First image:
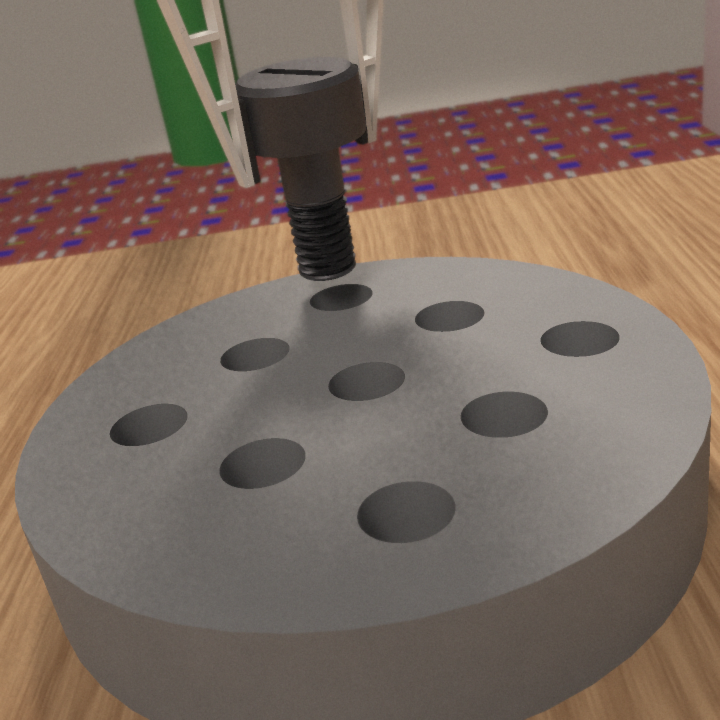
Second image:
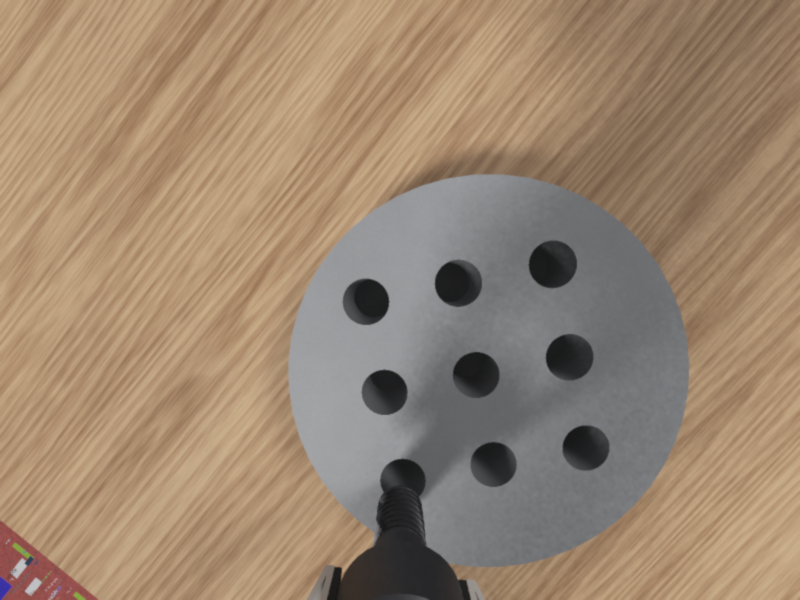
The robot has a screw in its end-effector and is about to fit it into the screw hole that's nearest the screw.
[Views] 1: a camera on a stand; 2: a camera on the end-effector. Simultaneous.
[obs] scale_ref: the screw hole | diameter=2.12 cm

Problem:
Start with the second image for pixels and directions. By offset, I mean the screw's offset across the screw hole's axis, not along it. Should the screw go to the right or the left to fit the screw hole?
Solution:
It should go to the right.
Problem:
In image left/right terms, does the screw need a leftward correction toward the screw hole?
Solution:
No
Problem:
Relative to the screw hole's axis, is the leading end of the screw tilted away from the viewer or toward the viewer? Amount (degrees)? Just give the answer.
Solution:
away, 3 degrees
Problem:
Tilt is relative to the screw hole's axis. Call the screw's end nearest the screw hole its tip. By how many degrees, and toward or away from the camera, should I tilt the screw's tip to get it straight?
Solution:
3 degrees, toward the camera.
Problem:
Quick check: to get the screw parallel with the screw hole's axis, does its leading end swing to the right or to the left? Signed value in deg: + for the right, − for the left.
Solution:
1
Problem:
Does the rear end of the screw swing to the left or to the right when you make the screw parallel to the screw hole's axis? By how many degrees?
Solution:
left, 1 degree
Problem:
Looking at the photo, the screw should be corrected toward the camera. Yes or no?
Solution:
Yes
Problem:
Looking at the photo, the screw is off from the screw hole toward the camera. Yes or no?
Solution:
No
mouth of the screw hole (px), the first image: x=341, y=297
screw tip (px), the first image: x=327, y=268
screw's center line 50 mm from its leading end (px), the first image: x=302, y=120
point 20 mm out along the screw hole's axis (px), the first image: x=331, y=240
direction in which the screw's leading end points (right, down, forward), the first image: [0.14, 0.85, 0.51]
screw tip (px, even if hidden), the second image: x=399, y=506
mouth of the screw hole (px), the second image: x=402, y=480
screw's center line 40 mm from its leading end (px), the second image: x=399, y=588
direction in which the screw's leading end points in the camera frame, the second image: [0.00, 0.00, 1.00]
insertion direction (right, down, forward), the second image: [0.03, -0.05, 1.00]
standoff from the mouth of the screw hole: 8.4 mm
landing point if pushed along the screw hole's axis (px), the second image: x=400, y=494
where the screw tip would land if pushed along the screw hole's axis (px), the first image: x=331, y=291
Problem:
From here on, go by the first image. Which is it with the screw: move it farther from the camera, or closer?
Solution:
Move it closer to the camera, 5.8 mm.
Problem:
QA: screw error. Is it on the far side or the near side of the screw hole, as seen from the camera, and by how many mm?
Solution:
Far side, 5.8 mm
